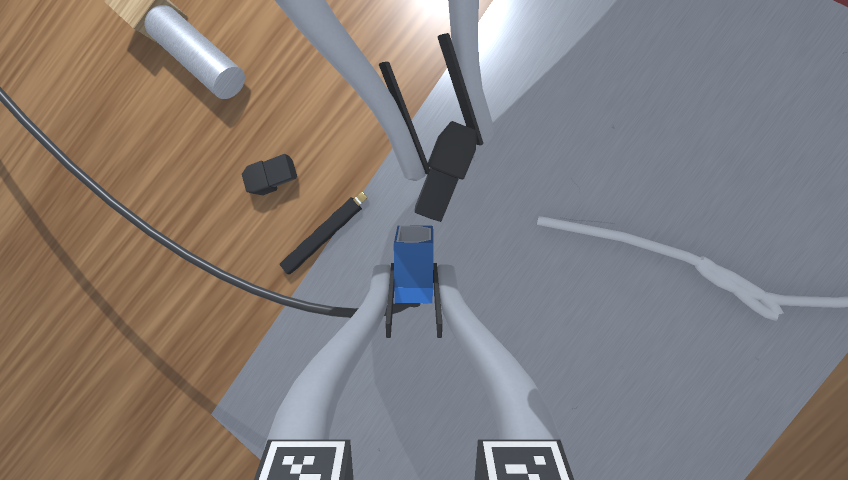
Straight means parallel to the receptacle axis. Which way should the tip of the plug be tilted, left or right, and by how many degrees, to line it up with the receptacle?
Right, 21 degrees
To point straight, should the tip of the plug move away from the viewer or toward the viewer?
away
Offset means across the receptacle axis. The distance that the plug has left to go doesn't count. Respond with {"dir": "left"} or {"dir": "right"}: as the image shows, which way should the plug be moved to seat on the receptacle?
{"dir": "left"}
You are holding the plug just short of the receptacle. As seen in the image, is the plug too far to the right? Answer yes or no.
Yes
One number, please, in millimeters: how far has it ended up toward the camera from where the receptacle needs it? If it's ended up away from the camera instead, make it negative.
+2 mm
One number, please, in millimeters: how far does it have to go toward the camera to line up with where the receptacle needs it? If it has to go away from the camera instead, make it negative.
-2 mm
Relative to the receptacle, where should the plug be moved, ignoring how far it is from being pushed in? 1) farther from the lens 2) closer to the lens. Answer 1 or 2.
1
